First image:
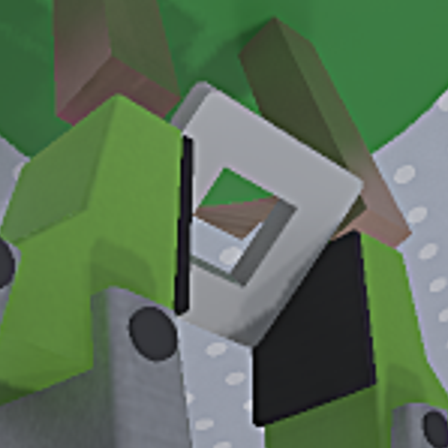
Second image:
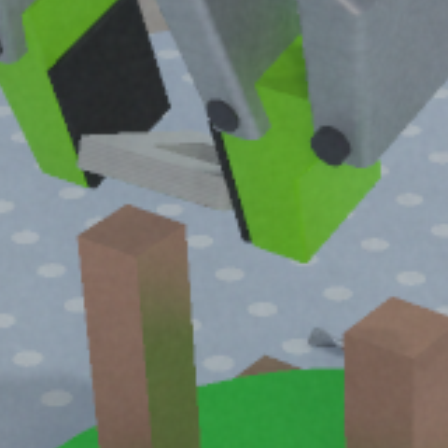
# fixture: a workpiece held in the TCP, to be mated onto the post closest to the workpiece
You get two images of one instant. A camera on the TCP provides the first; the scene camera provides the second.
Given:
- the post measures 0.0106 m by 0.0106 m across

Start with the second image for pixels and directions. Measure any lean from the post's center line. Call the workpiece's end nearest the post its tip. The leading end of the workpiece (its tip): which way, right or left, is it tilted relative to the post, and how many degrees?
Left, 12.9°

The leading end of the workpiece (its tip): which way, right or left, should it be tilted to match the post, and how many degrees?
Right, 12.9°

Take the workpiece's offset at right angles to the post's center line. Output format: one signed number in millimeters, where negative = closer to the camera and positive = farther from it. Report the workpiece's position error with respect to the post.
-9.0

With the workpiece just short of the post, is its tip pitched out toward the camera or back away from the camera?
Out toward the camera
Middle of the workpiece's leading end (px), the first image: [220, 215]
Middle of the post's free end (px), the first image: [119, 107]
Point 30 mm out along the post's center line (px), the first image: [149, 298]
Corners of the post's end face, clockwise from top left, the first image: [111, 55], [181, 98], [126, 155], [56, 116]
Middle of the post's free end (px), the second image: [131, 229]
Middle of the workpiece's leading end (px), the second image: [203, 184]
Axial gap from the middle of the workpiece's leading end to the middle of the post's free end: 10.9 mm
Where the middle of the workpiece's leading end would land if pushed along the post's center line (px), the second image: [208, 257]
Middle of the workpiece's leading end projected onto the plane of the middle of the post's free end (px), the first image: [203, 157]

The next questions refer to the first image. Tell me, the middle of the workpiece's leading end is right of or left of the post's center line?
Right

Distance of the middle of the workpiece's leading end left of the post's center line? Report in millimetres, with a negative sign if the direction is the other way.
-8.8
